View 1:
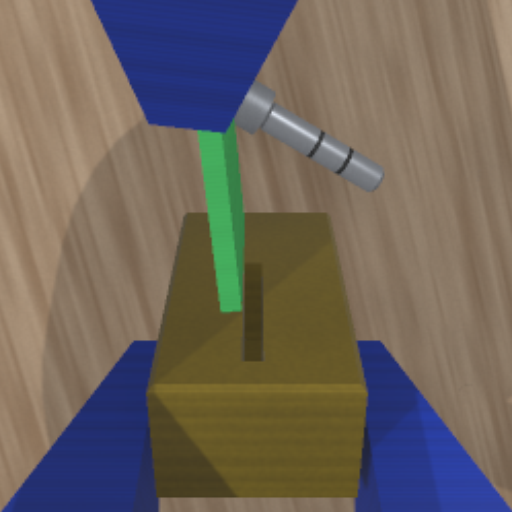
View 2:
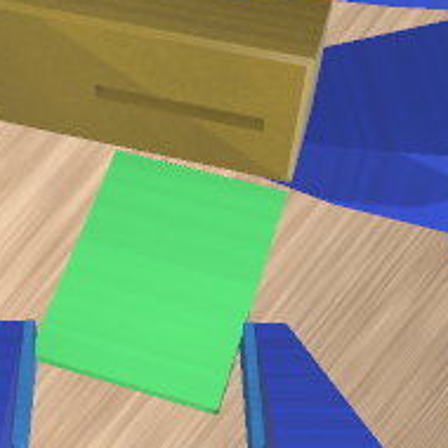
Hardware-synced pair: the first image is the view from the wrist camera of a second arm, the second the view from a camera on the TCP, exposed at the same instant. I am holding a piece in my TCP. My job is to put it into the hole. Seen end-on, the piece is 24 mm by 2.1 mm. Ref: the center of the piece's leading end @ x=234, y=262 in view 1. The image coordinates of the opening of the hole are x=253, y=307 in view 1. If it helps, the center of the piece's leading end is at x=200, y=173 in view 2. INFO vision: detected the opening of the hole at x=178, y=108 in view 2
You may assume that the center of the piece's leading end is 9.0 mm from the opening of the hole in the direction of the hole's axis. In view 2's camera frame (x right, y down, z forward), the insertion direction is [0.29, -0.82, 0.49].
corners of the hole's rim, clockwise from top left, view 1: x=244, y=263, x=262, y=263, x=263, y=361, x=241, y=361
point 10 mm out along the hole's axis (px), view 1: x=252, y=234
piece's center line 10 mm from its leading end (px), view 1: x=224, y=177
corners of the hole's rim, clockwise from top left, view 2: x=95, y=84, x=265, y=118, x=263, y=131, x=96, y=97
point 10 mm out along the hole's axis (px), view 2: x=158, y=160
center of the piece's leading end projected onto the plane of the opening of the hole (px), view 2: x=216, y=126
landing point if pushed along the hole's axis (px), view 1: x=235, y=330
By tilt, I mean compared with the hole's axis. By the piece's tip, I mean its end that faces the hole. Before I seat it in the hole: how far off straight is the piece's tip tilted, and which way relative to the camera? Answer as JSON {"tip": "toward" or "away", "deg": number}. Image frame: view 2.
{"tip": "toward", "deg": 5.4}
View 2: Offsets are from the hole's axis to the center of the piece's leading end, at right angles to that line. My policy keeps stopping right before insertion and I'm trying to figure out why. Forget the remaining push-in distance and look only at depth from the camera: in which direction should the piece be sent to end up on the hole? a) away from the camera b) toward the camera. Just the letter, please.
b
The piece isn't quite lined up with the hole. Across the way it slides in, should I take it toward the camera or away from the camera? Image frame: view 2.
toward
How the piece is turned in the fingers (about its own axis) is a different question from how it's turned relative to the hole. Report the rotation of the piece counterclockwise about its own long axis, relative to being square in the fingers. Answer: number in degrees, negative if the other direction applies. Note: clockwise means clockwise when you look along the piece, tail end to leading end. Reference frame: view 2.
3.7
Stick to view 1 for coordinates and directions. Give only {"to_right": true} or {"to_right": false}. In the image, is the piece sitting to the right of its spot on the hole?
{"to_right": false}
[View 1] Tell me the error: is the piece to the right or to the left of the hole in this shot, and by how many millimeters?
To the left, 2.2 millimeters
